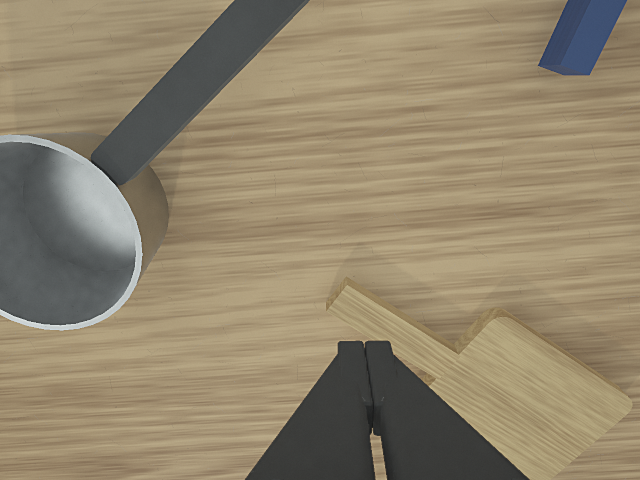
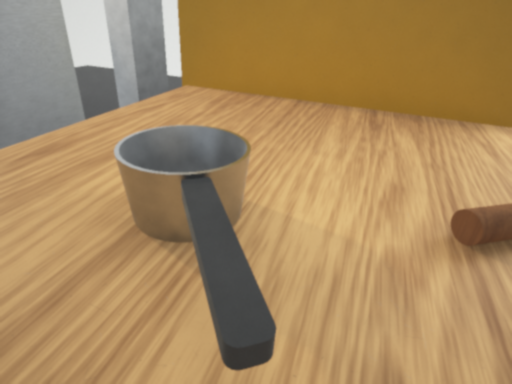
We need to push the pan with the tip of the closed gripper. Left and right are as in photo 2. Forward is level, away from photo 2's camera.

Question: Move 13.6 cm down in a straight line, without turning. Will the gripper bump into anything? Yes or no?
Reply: No
